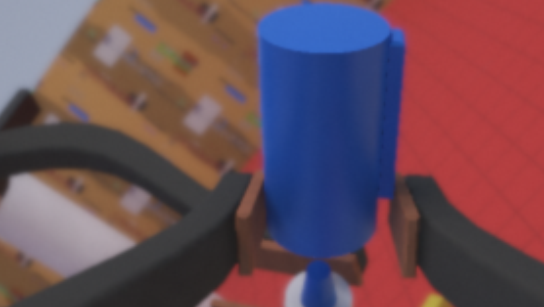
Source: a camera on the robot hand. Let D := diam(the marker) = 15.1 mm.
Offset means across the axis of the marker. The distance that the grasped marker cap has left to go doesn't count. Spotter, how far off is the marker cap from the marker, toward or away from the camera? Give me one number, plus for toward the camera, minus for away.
-4 mm
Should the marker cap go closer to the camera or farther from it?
Closer
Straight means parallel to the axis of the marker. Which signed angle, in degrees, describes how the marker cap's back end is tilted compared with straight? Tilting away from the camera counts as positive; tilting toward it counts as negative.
+16°
